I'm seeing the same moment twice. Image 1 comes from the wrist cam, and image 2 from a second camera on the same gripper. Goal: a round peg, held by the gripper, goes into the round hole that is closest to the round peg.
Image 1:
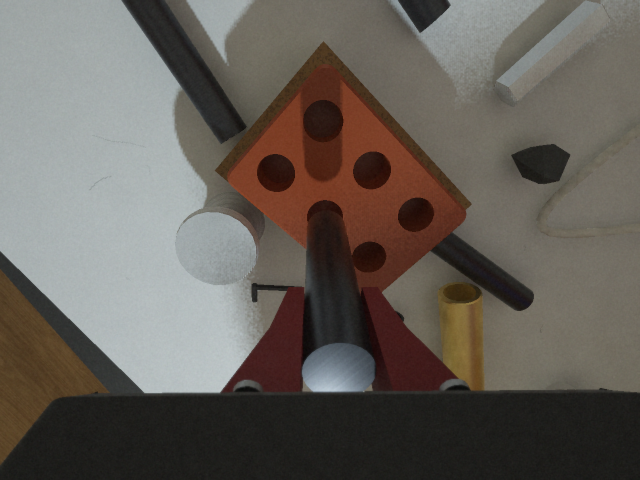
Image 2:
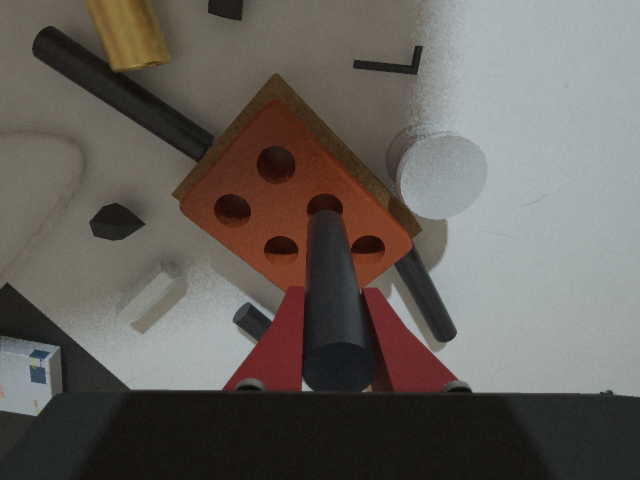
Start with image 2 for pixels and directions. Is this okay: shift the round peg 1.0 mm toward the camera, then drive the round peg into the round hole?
No. Tilt the round peg's tail end 2° away from the camera, pivoting on its tip. Then make that move, and push it straight in.
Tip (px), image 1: (326, 228)
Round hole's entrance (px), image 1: (324, 217)
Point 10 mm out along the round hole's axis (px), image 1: (325, 224)
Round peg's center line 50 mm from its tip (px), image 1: (331, 286)
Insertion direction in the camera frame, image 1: [-0.02, -0.39, 0.92]
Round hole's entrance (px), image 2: (324, 210)
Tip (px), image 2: (326, 227)
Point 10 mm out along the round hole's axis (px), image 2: (325, 218)
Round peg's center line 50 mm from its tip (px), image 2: (331, 285)
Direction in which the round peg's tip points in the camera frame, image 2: [-0.02, -0.42, 0.91]
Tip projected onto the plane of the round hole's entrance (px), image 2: (324, 212)
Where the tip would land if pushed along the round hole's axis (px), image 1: (324, 215)
